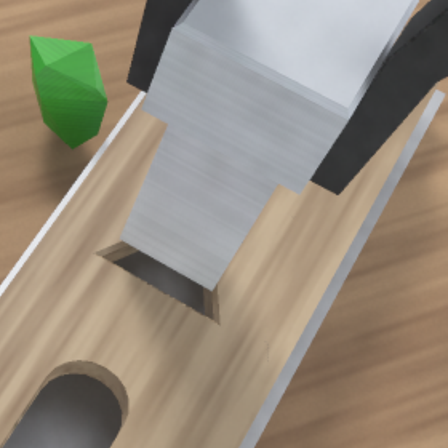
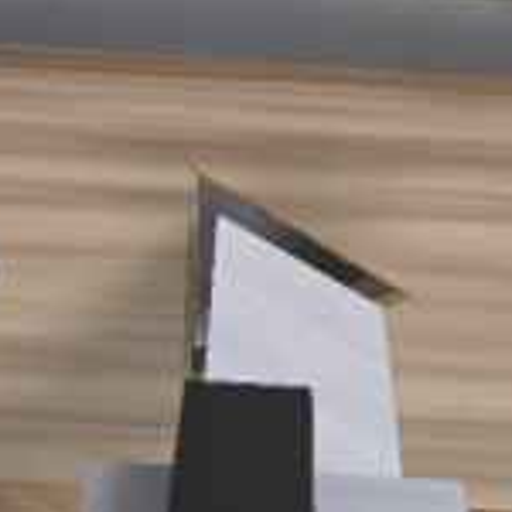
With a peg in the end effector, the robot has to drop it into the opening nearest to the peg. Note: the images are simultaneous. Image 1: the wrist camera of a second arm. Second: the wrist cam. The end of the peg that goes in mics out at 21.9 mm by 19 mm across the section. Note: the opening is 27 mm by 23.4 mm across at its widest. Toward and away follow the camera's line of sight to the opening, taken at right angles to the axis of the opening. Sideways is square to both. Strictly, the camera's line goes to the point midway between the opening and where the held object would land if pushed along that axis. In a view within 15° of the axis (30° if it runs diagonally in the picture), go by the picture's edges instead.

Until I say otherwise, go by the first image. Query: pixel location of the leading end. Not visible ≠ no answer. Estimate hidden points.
[178, 244]
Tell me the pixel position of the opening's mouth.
[174, 259]
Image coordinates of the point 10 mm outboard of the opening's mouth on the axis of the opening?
[188, 234]
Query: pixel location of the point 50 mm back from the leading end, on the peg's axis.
[262, 84]
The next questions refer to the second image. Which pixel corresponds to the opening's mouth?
[261, 287]
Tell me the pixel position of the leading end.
[270, 299]
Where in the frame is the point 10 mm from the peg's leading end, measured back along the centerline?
[269, 351]
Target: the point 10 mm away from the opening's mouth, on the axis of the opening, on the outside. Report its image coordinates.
[259, 337]
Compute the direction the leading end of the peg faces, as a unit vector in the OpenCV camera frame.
[0.03, -0.41, 0.91]
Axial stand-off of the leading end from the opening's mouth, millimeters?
3.8 mm
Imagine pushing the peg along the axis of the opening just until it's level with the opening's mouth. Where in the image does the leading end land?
[271, 281]
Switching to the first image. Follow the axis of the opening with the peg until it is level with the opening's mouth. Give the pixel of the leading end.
[173, 254]
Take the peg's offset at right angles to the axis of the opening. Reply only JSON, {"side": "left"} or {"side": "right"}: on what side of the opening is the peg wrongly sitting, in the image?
{"side": "left"}
